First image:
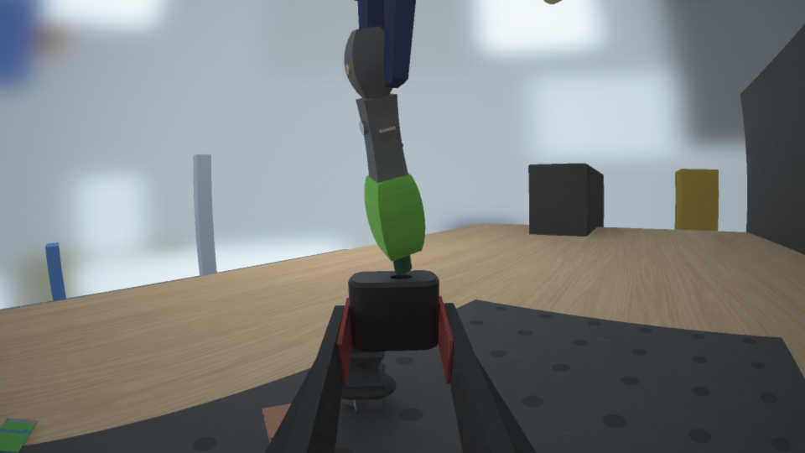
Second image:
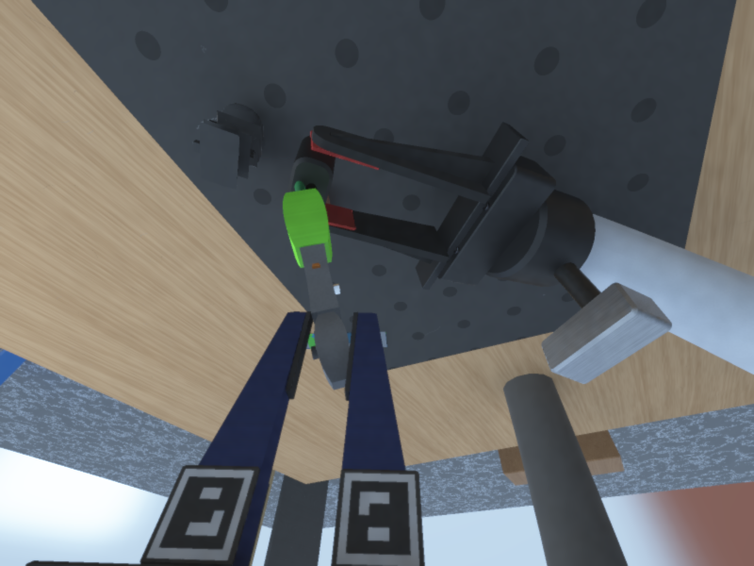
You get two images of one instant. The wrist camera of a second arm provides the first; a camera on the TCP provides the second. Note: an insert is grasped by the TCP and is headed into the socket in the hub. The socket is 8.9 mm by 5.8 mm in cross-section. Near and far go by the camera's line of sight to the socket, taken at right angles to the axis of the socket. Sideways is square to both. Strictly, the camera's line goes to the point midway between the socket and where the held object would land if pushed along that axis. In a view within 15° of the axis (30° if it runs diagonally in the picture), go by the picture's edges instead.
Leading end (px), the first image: [403, 270]
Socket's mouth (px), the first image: [401, 276]
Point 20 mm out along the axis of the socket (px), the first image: [400, 228]
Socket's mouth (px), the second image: [310, 191]
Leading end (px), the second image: [299, 187]
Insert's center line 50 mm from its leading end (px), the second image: [317, 270]
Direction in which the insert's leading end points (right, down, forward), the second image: [-0.27, -0.81, 0.52]
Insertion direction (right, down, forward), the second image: [-0.04, -0.69, 0.72]
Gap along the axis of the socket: 1 mm
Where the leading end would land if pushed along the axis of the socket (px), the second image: [300, 186]
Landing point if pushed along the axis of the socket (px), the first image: [403, 273]
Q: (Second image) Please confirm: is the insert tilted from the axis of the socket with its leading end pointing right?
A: No
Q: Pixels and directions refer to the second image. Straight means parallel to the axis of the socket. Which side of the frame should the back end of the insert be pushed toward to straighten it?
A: Left
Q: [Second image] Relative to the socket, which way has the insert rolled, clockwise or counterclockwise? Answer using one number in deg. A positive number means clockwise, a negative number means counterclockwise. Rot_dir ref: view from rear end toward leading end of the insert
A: -21.3
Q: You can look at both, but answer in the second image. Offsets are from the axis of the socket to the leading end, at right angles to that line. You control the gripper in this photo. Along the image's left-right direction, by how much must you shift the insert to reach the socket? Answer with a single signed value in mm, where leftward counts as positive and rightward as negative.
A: -5 mm
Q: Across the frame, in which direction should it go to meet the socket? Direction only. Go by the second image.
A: right
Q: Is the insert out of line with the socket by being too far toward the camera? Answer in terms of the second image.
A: Yes
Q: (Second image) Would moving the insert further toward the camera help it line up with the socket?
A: No
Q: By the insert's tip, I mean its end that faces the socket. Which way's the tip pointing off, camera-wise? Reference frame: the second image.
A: Toward the camera.
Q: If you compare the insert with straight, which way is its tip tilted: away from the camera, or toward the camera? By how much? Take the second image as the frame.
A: Toward the camera, 7.5 degrees
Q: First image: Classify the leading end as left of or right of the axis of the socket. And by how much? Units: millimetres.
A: Right, 1 mm
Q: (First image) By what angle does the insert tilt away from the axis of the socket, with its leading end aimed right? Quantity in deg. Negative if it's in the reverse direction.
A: 7.0
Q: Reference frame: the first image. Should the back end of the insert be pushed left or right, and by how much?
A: Right, 7.0°
